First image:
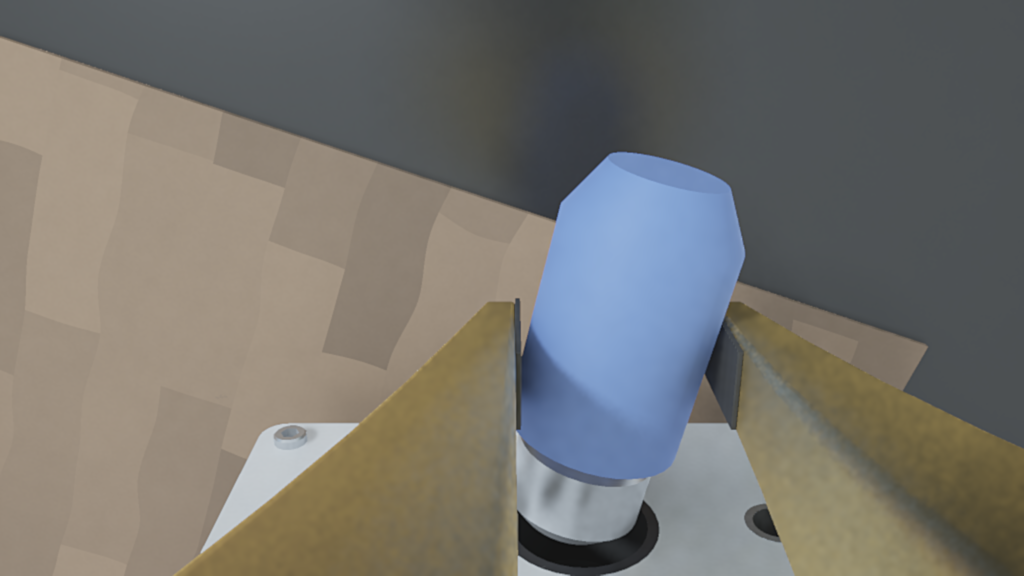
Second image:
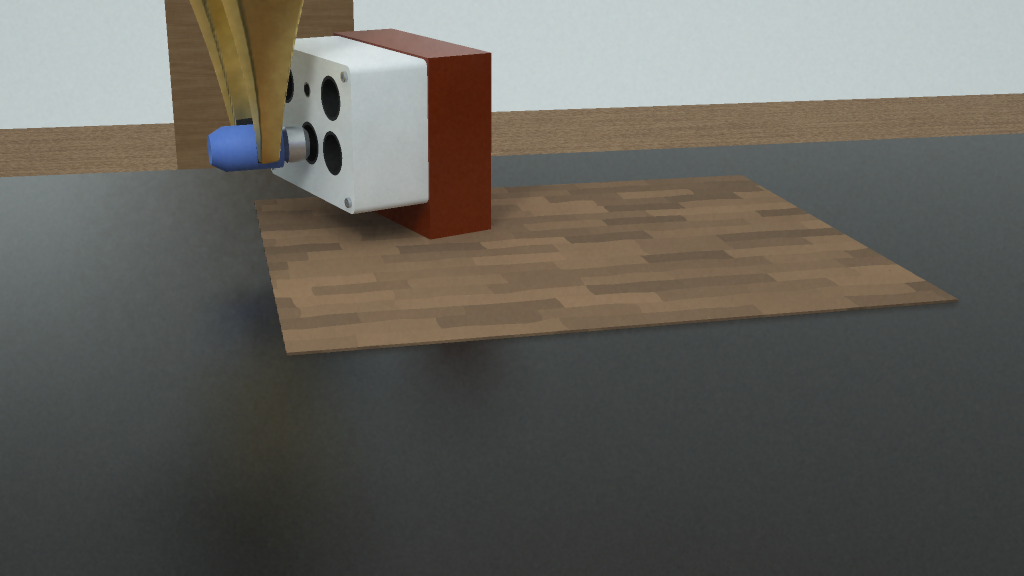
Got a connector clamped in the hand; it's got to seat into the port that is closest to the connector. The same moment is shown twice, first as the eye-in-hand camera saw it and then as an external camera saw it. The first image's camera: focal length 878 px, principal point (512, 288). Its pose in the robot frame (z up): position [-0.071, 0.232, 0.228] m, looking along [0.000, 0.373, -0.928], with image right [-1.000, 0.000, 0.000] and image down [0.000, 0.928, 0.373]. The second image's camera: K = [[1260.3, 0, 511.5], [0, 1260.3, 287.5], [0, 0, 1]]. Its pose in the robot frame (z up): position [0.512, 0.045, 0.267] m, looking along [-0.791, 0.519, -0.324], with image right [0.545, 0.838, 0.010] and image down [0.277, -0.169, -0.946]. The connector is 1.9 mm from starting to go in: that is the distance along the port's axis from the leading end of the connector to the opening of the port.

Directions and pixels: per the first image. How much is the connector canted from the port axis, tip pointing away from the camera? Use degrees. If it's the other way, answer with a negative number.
-1
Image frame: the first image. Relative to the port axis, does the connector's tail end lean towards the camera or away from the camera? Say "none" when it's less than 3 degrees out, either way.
none
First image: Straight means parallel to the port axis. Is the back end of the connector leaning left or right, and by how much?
Right, 13°
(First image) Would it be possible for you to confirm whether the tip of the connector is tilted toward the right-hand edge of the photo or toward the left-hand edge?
It is tilted toward the left-hand edge.
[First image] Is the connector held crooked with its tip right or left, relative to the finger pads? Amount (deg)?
13 degrees left
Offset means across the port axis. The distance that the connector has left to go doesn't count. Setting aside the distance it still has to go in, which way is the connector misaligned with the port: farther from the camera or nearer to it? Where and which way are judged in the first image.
Nearer
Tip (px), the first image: (566, 513)
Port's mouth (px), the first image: (579, 522)
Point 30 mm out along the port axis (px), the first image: (586, 326)
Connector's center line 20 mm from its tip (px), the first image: (603, 388)
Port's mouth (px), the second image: (309, 143)
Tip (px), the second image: (307, 143)
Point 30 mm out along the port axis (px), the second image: (254, 149)
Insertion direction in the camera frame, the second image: [0.84, -0.17, 0.52]
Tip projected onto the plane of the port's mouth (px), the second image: (310, 142)
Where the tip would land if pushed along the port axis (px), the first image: (565, 524)
